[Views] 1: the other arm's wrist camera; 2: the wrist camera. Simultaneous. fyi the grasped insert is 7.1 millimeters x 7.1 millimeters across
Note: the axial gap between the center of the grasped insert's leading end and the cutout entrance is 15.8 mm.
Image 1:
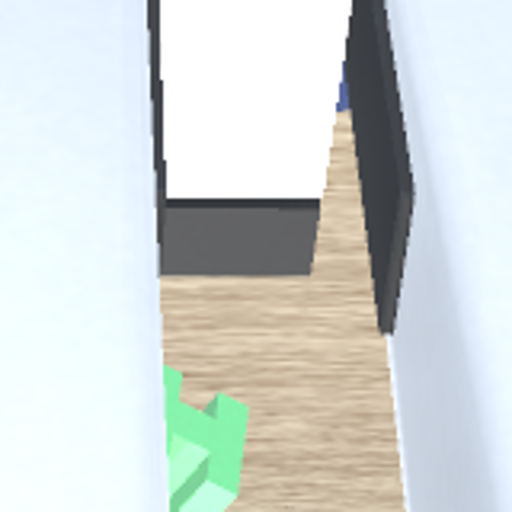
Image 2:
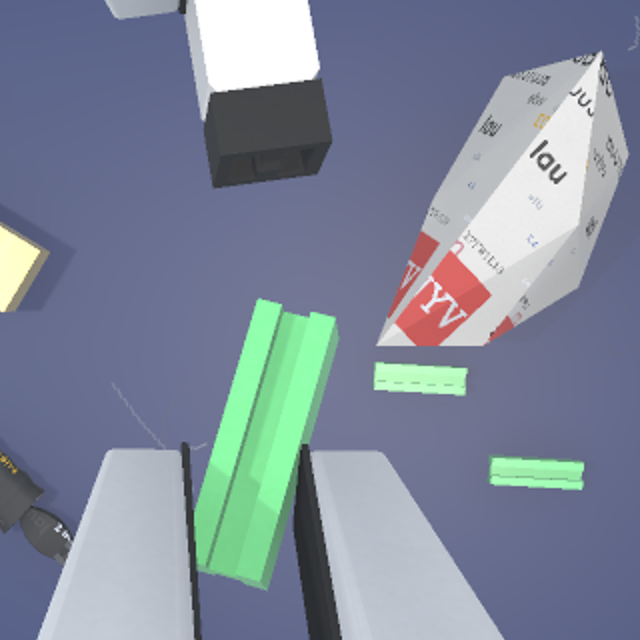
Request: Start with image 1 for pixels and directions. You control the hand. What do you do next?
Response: Tilt the grasped insert's rear end 25° to the right and 5° further from the camera, pivoting on its tip. Roll it 11° clockwise, as seen from its rear end. Shift the grasped insert 4 mm further from the camera. Then slide it straight in.
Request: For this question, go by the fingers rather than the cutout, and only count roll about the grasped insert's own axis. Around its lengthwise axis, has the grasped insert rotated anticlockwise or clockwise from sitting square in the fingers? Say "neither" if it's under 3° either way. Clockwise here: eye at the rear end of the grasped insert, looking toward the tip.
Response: Anticlockwise
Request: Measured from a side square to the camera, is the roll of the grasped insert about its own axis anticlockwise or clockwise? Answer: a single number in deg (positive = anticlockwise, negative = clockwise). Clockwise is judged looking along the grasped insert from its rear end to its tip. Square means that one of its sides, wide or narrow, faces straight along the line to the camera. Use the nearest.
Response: -24
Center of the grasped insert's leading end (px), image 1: [194, 426]
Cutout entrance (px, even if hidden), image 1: [216, 206]
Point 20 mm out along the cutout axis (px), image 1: [193, 409]
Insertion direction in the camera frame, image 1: [0.07, -0.79, -0.61]
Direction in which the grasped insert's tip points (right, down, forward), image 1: [0.49, -0.71, -0.50]
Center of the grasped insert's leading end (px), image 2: [299, 319]
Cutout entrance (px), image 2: [270, 165]
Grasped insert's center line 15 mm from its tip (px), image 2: [253, 477]
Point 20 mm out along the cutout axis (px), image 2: [305, 371]
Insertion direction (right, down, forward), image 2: [-0.15, -0.97, 0.17]
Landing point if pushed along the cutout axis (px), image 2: [270, 152]
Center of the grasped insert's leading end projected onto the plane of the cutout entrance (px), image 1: [212, 263]
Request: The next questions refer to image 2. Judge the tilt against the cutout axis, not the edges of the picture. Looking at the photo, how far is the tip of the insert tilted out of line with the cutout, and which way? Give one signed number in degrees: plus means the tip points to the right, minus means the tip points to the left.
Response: 25°
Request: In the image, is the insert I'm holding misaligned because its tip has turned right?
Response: Yes
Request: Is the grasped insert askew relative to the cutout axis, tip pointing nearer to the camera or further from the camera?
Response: Further
